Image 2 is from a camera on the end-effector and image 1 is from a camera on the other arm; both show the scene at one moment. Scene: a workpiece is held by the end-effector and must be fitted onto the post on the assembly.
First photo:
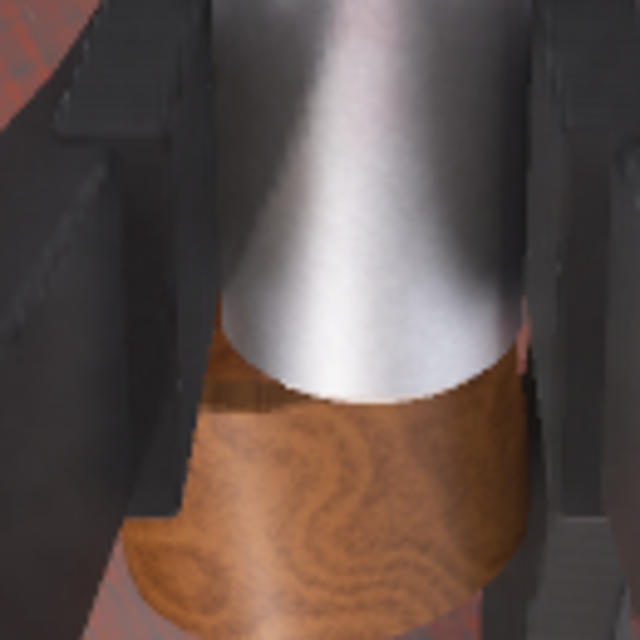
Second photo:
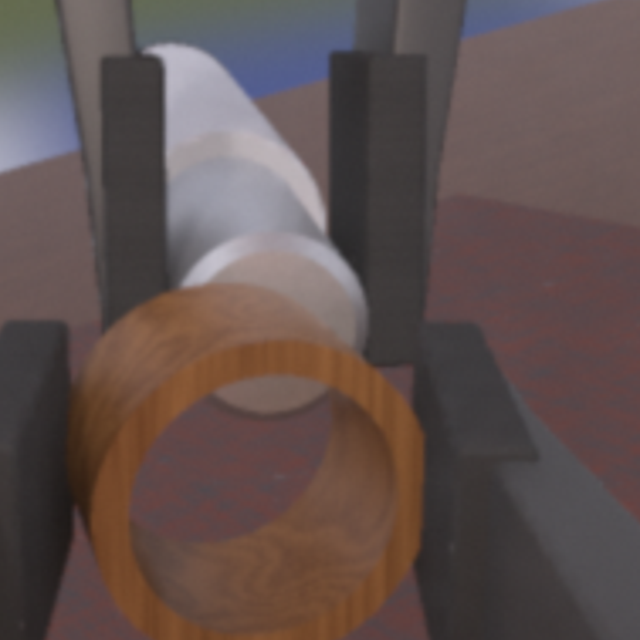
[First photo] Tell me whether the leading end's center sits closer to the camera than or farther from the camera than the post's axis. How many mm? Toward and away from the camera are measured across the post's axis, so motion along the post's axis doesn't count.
farther, 10.1 mm

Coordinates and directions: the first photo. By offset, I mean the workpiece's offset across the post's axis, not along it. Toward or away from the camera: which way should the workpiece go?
Toward the camera

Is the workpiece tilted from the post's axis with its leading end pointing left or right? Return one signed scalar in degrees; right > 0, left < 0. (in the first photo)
-8

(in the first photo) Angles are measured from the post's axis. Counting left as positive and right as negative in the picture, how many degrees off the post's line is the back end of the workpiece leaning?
-8°

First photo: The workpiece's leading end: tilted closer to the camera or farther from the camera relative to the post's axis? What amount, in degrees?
farther, 1 deg

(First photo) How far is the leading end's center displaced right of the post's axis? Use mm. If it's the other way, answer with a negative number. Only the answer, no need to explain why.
-6.0

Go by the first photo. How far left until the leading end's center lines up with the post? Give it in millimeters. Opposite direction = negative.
-6.0

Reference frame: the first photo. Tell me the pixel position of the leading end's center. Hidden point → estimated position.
(289, 281)

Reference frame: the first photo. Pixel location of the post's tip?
(372, 328)

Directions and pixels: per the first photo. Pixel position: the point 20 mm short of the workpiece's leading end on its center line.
(327, 498)

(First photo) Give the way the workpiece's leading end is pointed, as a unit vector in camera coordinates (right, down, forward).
[-0.13, -0.92, -0.37]

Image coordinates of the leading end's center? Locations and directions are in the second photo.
(214, 429)

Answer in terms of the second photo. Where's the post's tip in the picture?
(271, 332)

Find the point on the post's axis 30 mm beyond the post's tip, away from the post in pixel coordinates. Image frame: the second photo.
(318, 435)

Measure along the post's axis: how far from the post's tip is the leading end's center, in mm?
2.3 mm

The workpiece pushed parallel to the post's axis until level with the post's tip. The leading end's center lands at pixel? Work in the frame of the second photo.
(212, 422)

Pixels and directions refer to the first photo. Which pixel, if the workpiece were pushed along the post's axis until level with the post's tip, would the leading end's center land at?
(289, 254)
